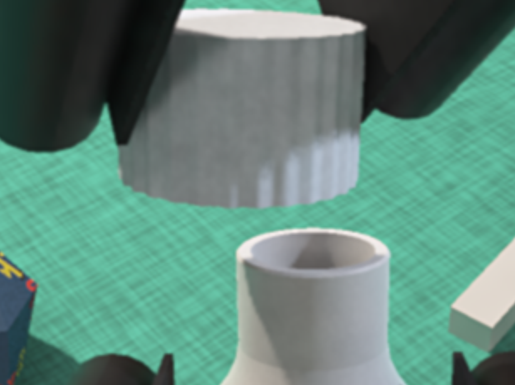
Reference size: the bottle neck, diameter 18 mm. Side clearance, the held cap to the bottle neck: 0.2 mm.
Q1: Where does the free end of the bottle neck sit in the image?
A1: (312, 249)
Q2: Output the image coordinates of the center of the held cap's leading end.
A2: (239, 175)
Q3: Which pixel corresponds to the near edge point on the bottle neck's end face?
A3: (315, 274)
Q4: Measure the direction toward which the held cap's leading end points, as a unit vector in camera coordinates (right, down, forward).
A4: [-0.03, 0.93, 0.36]
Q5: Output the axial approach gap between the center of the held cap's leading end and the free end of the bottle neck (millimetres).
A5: 11.5
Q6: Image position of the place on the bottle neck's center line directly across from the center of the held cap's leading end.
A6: (312, 152)
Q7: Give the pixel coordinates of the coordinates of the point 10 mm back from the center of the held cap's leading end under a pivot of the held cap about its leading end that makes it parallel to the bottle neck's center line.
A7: (236, 77)
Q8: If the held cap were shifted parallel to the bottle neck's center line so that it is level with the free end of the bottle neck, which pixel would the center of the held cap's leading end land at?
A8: (242, 281)
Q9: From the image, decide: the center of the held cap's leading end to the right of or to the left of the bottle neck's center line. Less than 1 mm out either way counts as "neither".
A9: Left
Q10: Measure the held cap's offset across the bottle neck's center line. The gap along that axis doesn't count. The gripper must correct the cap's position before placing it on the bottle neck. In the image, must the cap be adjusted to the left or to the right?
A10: To the right
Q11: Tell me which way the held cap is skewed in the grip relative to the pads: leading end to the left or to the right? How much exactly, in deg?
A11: 2° left
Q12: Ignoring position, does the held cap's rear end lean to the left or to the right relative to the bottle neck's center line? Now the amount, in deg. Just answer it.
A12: 2° right
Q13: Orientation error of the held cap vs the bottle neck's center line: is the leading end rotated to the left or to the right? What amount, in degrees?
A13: 2° left
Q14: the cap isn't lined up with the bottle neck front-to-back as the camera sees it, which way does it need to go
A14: back, away from the camera
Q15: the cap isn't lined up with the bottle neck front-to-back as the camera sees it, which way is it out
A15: forward, toward the camera
